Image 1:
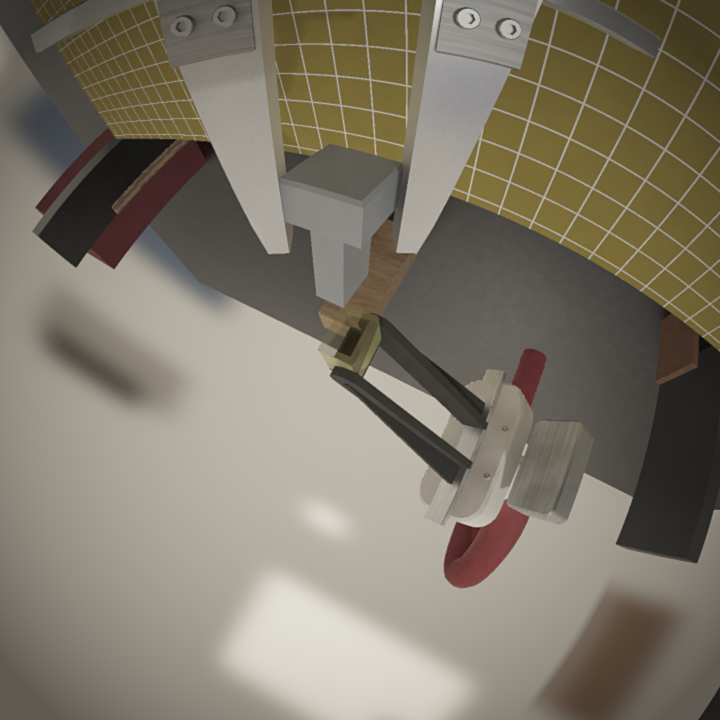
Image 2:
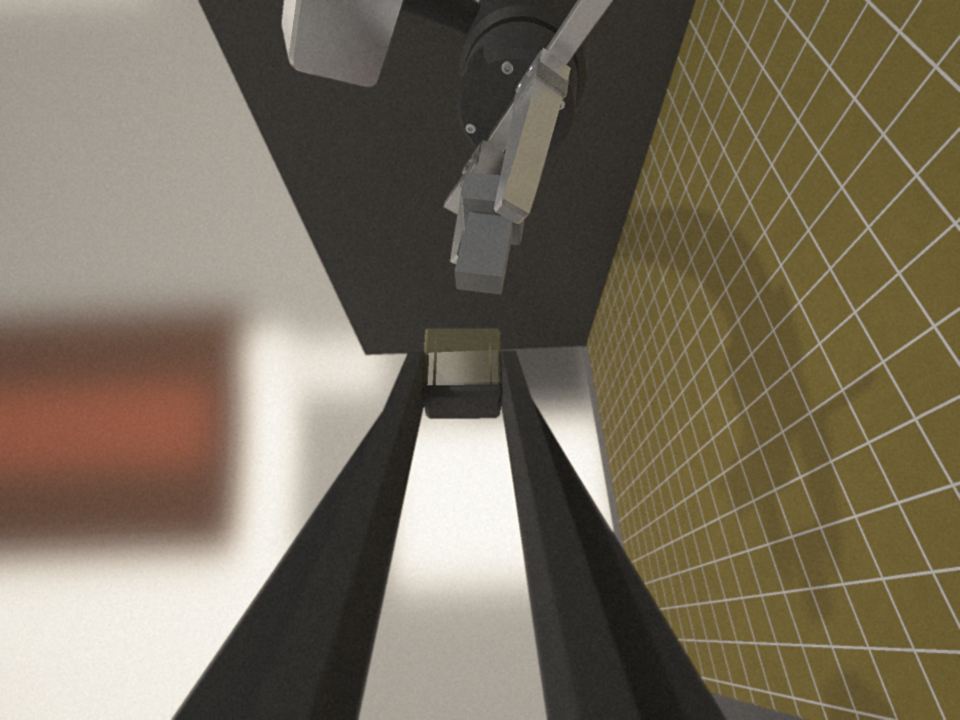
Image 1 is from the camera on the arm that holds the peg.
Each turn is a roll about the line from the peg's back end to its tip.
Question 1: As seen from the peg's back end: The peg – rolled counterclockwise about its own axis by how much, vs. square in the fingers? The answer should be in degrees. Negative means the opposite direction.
-30

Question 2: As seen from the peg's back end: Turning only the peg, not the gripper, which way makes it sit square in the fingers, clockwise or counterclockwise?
counterclockwise

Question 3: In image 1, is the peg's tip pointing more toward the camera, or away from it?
away

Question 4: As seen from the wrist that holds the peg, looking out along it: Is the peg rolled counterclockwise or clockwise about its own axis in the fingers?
clockwise

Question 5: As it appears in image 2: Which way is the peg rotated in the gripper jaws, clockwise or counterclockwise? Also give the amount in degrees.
counterclockwise, 30 degrees
